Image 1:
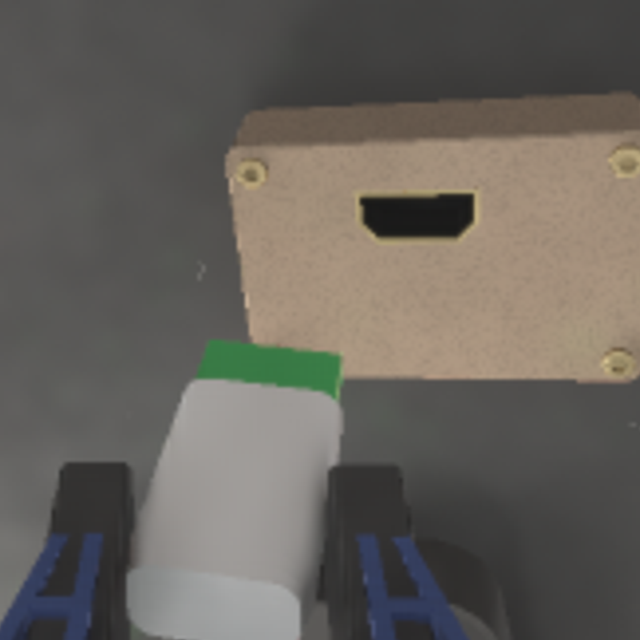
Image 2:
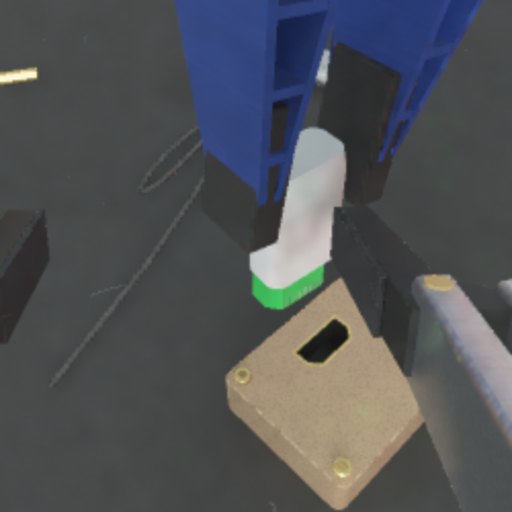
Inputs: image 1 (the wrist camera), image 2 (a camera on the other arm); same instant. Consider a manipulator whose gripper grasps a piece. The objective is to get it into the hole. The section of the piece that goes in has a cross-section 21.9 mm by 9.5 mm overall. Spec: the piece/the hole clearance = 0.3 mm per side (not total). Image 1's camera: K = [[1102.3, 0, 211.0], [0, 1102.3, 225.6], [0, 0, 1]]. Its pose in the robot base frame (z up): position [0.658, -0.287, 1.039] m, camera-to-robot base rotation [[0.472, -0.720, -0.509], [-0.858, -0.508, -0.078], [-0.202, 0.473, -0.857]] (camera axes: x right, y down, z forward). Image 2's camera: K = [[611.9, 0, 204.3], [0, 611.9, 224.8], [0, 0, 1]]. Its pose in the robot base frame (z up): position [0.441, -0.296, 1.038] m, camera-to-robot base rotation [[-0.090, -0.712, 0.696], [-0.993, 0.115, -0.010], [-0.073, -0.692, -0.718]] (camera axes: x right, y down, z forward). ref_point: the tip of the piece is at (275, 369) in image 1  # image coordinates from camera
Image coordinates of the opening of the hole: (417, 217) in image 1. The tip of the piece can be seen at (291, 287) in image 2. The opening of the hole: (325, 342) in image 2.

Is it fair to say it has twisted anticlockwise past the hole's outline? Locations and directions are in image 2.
No
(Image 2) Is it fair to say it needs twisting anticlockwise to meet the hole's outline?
Yes
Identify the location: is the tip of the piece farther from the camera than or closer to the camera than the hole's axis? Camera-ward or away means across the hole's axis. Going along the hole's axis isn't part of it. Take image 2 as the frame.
Closer
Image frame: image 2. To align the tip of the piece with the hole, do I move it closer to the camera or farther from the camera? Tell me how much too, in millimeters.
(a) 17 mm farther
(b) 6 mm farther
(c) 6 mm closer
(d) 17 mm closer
a
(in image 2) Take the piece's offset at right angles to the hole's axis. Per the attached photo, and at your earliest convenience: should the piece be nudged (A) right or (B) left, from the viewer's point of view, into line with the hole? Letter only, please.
A
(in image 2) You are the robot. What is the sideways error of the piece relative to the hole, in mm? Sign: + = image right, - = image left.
-13 mm
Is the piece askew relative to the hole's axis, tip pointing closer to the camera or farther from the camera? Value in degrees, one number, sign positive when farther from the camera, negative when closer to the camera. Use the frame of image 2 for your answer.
0
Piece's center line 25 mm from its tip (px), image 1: (248, 469)
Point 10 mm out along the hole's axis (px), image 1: (415, 241)
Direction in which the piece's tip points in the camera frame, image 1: [0.20, -0.47, 0.86]
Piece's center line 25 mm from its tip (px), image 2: (294, 230)
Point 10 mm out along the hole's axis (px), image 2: (327, 327)
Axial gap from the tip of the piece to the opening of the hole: 53 mm
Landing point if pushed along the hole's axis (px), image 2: (287, 377)
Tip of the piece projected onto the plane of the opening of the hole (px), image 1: (314, 219)
